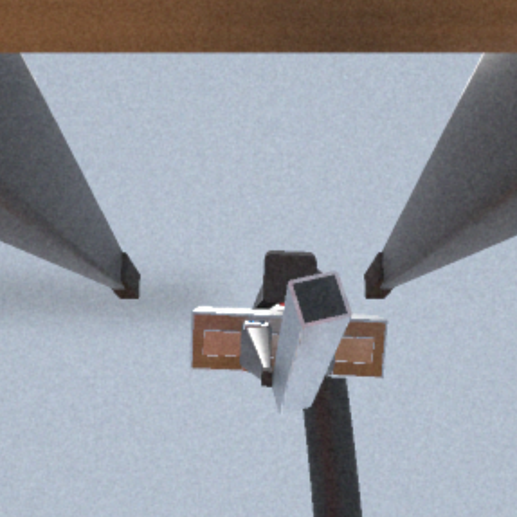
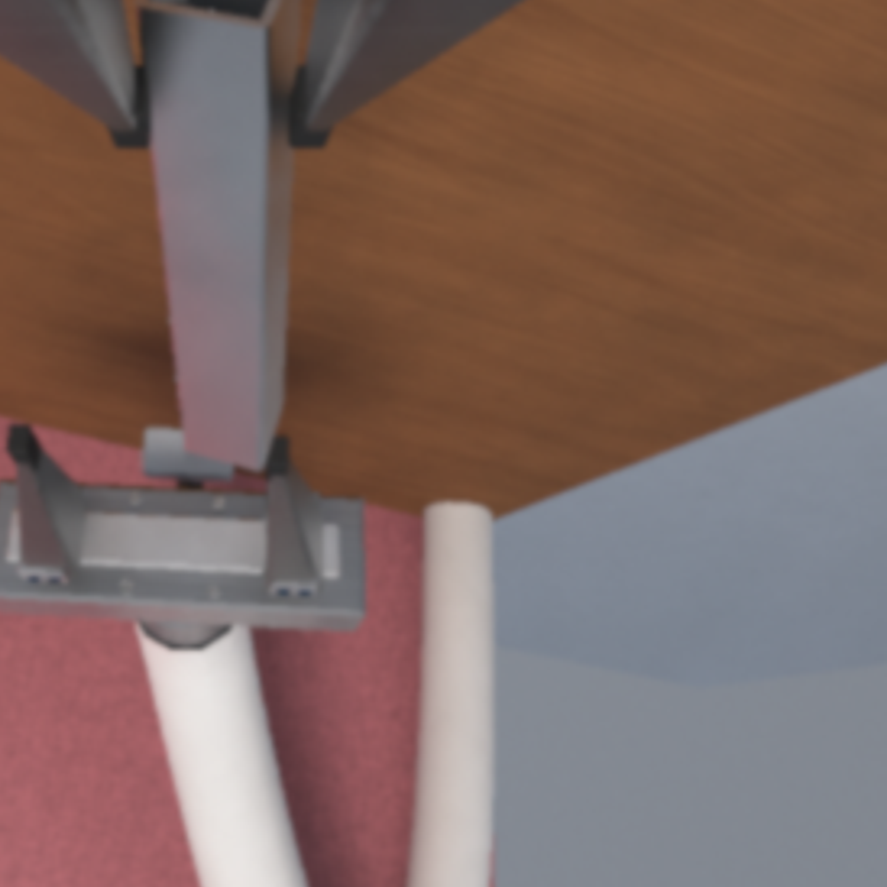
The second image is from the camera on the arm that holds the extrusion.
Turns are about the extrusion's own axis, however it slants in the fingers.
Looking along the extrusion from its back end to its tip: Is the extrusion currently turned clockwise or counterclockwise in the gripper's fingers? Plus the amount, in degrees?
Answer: Clockwise, 17°
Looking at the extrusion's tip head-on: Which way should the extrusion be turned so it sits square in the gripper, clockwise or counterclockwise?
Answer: Clockwise
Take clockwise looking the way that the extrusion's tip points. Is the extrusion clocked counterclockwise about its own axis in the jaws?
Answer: No
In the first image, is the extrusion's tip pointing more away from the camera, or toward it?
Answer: Toward
